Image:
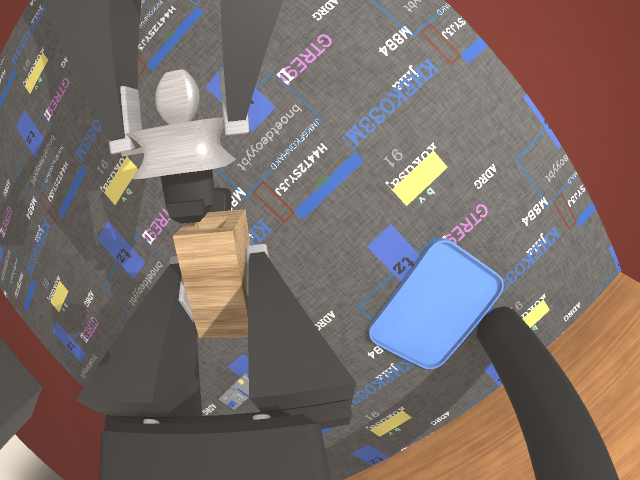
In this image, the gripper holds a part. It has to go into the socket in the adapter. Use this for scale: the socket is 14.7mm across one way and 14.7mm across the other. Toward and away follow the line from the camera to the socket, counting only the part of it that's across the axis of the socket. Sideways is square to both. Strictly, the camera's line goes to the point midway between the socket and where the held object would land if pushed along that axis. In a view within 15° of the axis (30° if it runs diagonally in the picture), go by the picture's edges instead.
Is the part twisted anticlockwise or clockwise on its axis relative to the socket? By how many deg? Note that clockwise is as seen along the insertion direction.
0.0°
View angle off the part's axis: 74.8°
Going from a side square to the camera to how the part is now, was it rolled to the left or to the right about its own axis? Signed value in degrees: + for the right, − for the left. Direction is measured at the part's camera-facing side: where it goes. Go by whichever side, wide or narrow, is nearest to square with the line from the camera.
-21.0
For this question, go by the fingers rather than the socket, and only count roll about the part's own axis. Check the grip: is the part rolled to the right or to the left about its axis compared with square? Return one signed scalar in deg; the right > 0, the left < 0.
-11.0
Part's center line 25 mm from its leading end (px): (183, 157)
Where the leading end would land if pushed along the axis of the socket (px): (194, 225)
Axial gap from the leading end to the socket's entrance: 3 mm
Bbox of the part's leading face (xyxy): [180, 215, 205, 223]
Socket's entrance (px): (208, 223)
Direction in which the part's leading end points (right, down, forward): [0.06, 0.93, 0.35]
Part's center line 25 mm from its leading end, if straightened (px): (183, 157)
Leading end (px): (193, 219)
